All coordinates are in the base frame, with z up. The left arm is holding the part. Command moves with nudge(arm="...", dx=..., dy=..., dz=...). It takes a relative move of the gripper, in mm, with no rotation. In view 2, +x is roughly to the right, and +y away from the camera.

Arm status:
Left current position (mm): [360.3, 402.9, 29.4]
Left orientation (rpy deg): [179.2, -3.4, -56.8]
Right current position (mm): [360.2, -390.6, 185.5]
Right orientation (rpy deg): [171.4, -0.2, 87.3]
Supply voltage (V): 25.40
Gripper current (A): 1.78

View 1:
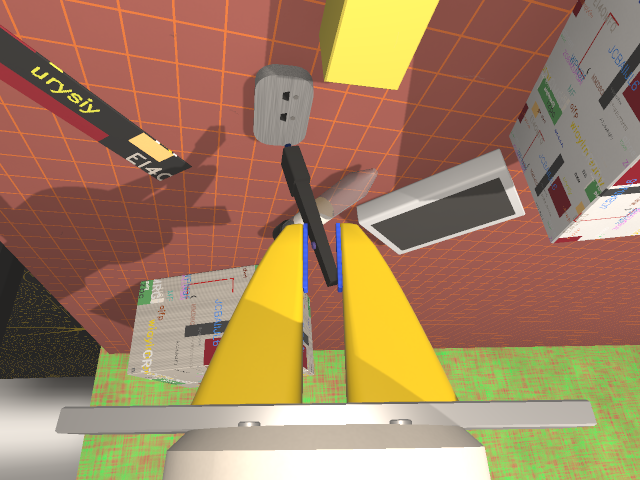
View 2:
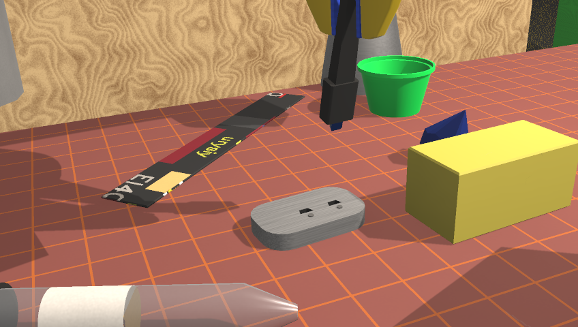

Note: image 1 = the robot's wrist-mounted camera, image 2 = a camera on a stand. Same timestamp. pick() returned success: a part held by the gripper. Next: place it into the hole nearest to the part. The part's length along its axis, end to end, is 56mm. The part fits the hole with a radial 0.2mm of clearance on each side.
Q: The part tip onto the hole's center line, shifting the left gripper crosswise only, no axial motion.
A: nudge(arm="left", dx=-0.8, dy=-1.1, dz=0.0)

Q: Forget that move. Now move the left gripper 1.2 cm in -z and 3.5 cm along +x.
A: nudge(arm="left", dx=35.0, dy=0.0, dz=-12.0)
